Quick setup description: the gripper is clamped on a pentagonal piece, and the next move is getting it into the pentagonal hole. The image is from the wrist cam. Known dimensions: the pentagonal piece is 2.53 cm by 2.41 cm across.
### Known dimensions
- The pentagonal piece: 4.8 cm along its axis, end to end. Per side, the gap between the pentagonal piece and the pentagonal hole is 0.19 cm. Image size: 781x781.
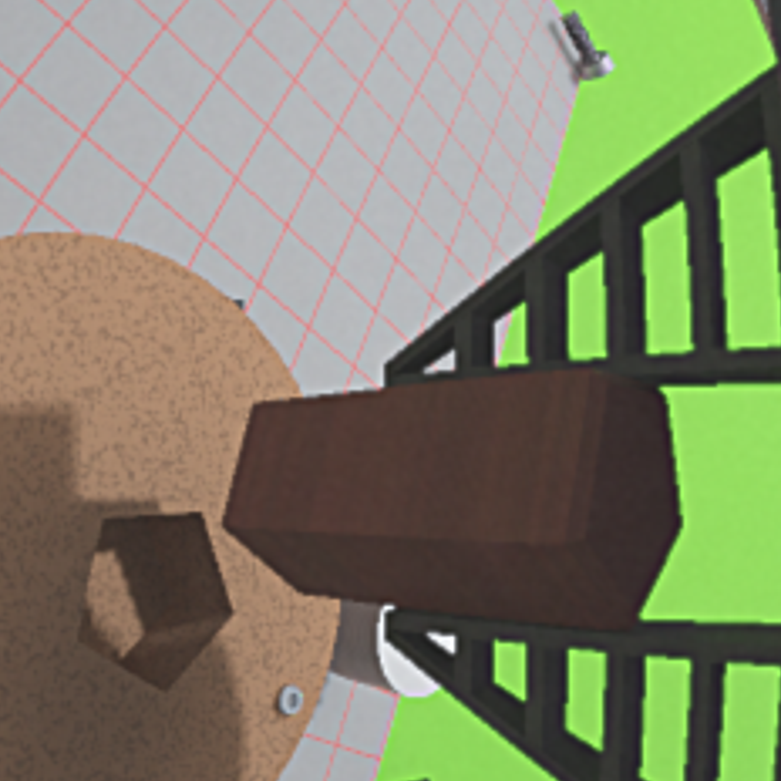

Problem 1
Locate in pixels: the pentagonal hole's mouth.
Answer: [158, 596]
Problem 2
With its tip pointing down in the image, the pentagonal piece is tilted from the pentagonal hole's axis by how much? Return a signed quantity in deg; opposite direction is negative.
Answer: 0
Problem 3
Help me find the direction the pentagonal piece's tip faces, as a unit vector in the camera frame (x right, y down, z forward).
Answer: [-0.80, 0.00, 0.60]
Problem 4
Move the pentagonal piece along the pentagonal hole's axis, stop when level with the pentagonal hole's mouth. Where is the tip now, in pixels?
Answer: [168, 490]
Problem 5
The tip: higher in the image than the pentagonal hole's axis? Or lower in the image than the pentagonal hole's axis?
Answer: Higher
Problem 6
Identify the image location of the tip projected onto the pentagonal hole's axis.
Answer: [281, 618]
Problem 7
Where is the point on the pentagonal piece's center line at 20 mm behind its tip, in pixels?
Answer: [411, 491]
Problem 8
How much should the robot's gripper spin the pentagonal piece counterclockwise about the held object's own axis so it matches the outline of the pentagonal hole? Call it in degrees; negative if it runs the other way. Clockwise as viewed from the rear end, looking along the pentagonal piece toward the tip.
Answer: 2
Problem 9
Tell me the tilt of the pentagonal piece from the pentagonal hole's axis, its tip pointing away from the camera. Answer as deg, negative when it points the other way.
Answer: 0
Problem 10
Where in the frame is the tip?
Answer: [293, 490]
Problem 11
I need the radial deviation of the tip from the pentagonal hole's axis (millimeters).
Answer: 16.5
